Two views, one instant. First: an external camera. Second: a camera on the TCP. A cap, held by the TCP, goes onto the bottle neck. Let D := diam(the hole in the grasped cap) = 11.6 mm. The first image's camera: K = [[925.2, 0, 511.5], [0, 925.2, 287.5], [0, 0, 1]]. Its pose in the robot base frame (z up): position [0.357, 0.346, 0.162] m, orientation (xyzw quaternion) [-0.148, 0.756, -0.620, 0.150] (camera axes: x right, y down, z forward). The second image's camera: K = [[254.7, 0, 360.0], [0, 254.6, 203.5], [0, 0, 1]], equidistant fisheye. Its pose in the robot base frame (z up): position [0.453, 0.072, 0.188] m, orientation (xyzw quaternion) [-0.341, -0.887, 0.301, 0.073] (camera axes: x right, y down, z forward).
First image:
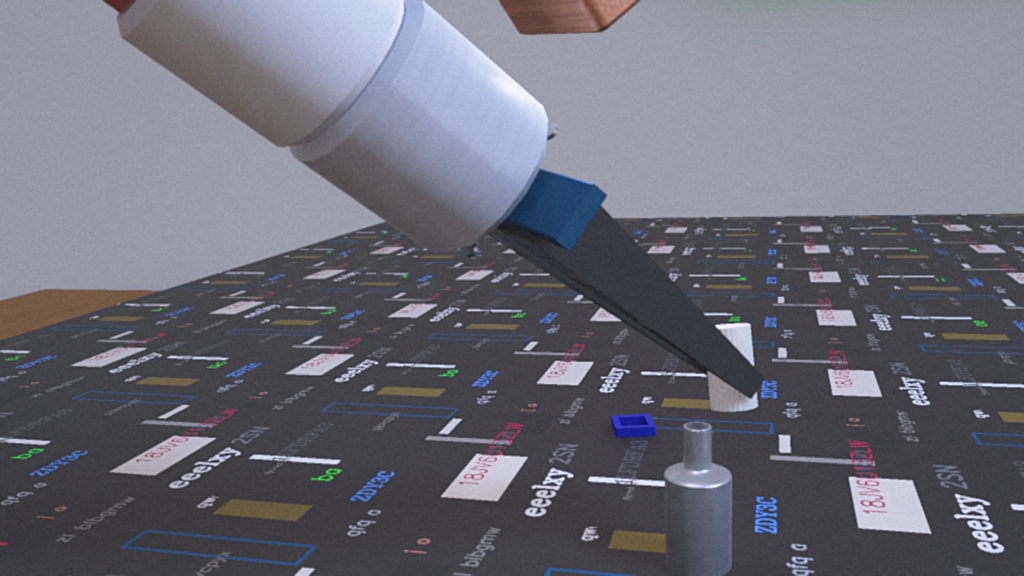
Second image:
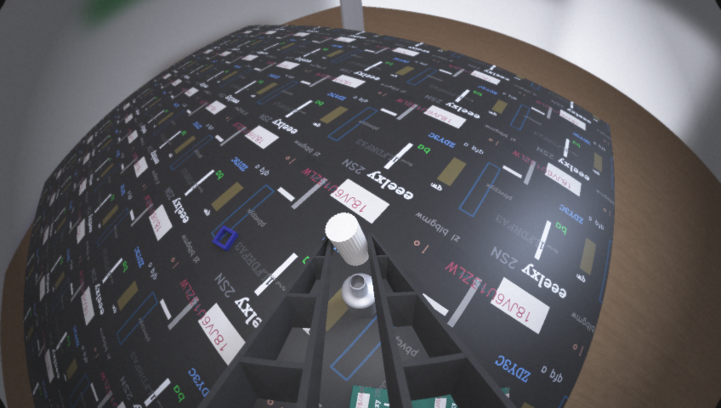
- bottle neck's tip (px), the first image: (697, 426)
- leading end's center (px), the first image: (734, 407)
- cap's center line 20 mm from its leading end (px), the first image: (729, 353)
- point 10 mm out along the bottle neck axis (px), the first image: (697, 399)
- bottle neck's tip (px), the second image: (357, 281)
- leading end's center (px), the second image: (356, 252)
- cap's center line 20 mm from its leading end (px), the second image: (347, 236)
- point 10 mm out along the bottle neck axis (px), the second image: (355, 275)
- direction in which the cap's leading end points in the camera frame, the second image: [0.24, 0.58, 0.78]
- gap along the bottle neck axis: 0.41 cm
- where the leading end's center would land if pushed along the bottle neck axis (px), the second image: (357, 255)
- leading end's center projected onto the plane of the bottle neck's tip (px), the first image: (734, 417)

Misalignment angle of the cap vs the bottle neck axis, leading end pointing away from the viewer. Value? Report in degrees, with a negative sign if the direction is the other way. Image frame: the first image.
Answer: -8

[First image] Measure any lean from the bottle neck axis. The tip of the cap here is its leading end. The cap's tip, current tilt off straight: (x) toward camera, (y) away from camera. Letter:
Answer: x

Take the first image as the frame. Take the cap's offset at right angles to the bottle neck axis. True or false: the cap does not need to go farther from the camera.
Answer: True

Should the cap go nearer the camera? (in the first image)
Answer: Yes

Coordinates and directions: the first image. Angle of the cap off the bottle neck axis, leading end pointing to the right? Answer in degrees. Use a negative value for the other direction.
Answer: 5

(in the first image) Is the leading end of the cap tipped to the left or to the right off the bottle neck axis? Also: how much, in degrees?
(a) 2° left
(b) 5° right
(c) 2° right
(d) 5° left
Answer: b

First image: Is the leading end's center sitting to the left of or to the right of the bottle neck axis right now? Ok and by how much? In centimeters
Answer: right, 1.32 cm
